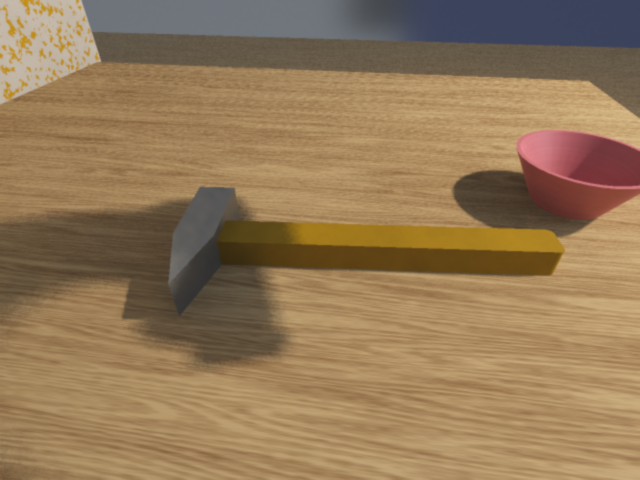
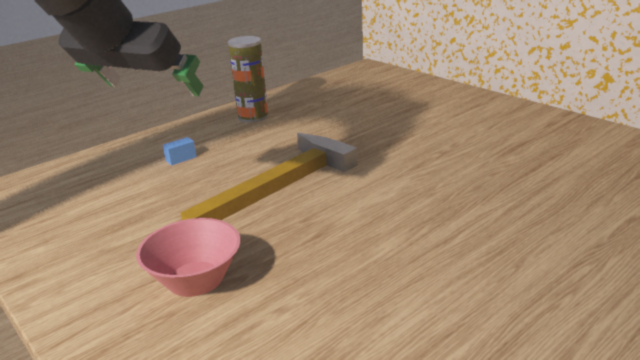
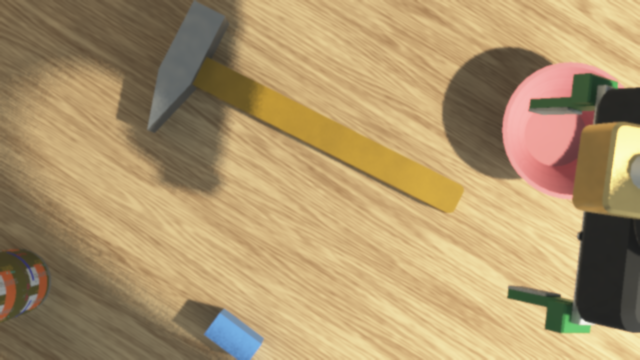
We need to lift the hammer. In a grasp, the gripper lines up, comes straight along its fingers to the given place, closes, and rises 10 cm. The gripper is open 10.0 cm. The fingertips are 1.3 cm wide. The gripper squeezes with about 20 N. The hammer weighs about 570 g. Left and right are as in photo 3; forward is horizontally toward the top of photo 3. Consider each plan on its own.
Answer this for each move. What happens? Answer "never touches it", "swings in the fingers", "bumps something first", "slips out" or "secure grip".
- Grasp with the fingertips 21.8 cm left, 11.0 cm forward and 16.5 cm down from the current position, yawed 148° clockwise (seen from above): slips out
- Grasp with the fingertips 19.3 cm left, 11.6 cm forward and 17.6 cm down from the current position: secure grip
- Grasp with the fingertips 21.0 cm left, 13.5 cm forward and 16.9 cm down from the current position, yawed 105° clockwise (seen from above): secure grip
